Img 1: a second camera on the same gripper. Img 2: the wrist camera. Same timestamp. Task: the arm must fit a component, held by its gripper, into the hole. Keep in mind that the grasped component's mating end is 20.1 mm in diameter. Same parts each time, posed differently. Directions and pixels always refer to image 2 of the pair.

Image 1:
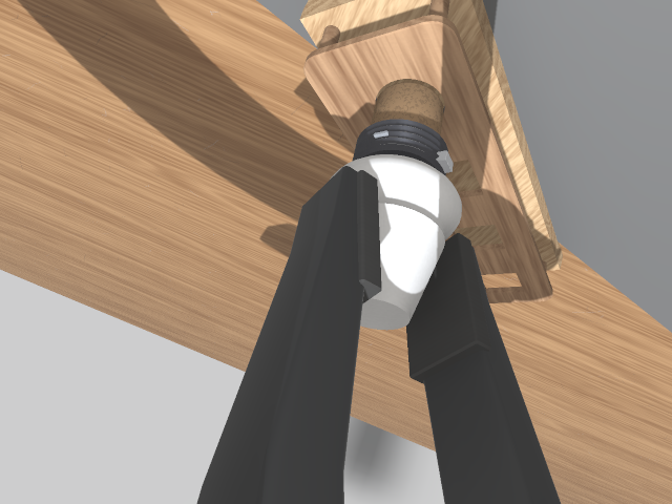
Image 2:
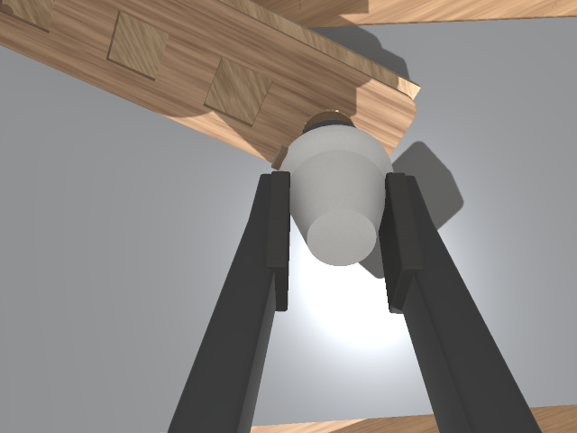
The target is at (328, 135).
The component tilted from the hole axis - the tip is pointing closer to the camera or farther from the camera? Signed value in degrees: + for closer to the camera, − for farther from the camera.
0
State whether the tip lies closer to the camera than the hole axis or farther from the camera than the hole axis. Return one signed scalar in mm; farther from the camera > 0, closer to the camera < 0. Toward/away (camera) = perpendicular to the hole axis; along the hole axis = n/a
0
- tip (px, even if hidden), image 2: (328, 136)
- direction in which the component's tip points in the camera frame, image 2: [0.03, -0.53, 0.85]
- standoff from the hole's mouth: 1 mm

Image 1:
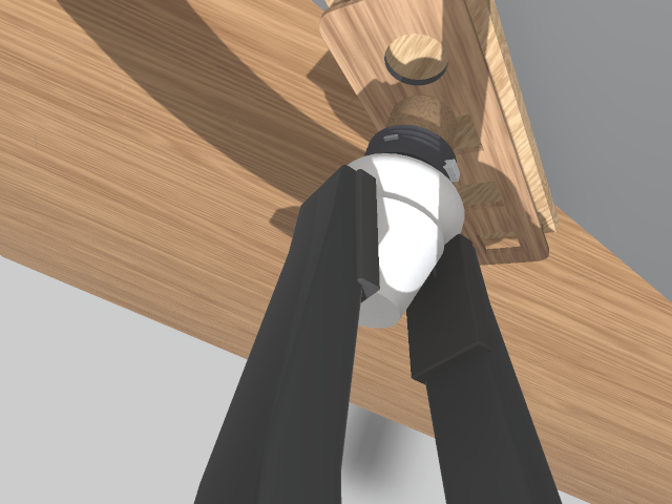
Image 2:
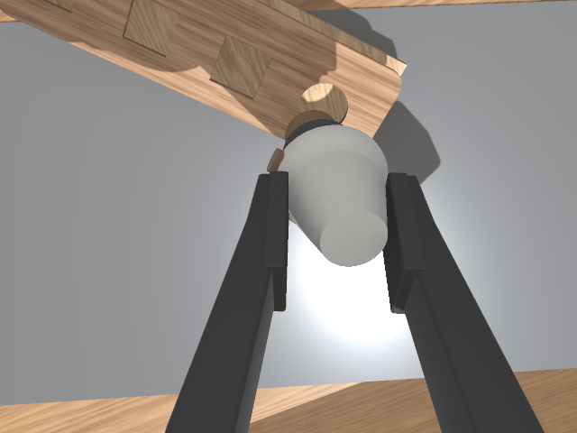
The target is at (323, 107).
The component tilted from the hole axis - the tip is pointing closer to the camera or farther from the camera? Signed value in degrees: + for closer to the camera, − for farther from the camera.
+2
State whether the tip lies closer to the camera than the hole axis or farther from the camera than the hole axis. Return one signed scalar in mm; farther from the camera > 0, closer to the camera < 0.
+2
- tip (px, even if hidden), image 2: (311, 135)
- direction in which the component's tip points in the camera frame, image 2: [-0.12, -0.54, 0.83]
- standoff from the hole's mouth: 24 mm

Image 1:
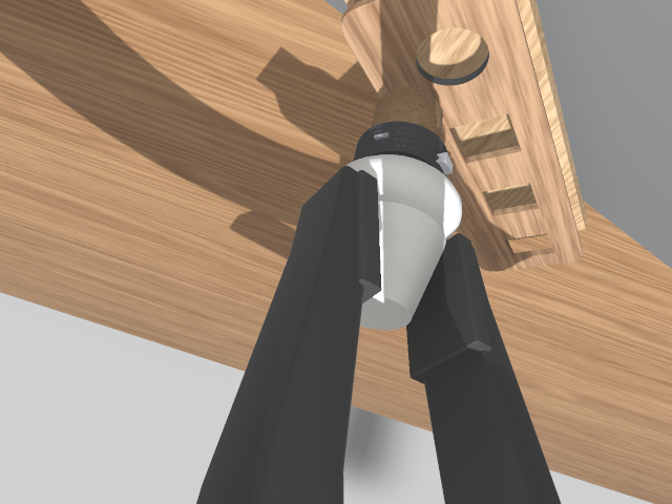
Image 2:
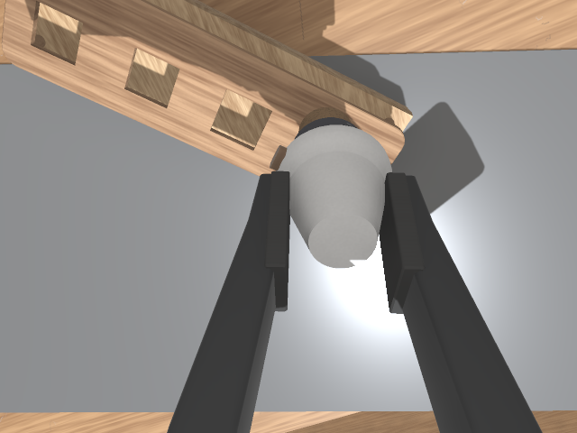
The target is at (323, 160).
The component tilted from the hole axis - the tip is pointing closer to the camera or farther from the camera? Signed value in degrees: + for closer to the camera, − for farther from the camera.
-1
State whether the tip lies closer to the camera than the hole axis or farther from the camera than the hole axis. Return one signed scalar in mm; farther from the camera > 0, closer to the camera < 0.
-17
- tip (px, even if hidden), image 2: (325, 132)
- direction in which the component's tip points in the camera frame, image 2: [0.00, -0.56, 0.83]
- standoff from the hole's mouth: 9 mm
